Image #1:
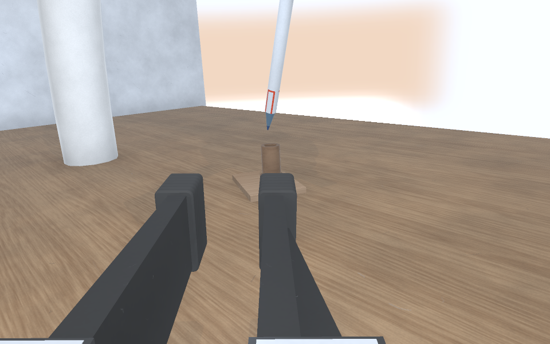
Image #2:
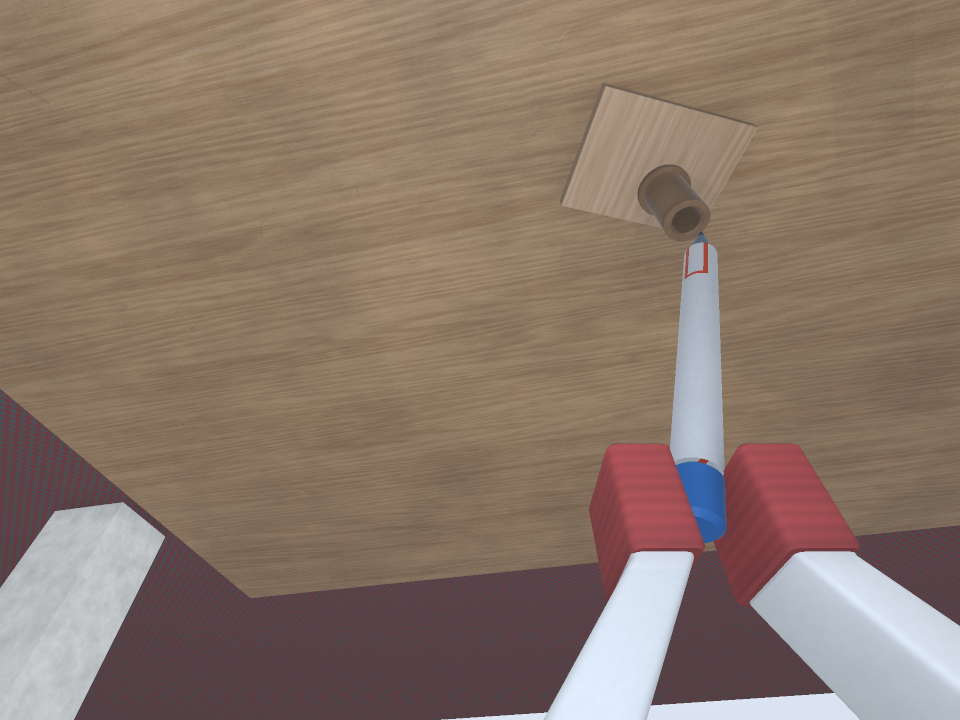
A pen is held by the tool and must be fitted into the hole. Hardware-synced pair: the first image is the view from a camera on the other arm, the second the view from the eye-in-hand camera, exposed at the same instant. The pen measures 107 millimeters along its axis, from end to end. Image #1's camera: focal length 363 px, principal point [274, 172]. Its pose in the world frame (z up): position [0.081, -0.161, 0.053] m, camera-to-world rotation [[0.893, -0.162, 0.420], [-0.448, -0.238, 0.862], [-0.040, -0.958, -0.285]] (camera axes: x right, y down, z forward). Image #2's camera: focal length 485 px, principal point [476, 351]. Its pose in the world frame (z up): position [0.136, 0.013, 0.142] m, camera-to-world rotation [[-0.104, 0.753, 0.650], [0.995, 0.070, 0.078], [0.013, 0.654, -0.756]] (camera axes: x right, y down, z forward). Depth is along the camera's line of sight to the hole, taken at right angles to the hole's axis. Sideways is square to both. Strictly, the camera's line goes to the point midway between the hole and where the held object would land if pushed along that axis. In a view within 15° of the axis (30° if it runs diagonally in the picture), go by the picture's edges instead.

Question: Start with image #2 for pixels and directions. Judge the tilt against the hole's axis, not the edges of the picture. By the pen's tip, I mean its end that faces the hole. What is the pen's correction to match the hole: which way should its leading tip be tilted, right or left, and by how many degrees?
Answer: Left, 14 degrees

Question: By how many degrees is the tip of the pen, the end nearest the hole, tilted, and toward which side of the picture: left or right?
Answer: 14° to the right

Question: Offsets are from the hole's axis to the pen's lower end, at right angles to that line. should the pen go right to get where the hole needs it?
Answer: no

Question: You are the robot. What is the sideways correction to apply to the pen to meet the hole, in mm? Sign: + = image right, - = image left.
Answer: -1.1 mm

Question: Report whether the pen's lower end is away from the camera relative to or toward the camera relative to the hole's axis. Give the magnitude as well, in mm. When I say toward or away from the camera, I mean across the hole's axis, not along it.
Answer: 1.7 mm toward

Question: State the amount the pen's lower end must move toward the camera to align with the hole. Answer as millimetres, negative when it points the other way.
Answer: -1.7

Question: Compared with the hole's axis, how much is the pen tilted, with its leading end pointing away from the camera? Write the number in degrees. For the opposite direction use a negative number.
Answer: 16
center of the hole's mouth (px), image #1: [270, 145]
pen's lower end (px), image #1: [267, 129]
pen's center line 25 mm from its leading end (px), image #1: [272, 100]
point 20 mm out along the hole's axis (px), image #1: [269, 119]
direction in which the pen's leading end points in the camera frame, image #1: [-0.14, 0.81, 0.56]
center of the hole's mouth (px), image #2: [687, 221]
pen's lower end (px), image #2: [701, 233]
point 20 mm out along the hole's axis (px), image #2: [709, 250]
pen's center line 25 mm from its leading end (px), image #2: [700, 271]
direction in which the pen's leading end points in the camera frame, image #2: [0.34, -0.60, 0.72]
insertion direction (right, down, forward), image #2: [-0.01, -0.65, 0.76]
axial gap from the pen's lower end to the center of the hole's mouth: 12.4 mm
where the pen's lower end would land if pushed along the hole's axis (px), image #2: [687, 215]
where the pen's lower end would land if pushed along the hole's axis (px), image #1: [268, 145]

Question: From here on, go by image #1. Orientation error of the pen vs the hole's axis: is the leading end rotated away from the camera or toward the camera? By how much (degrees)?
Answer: 19° away
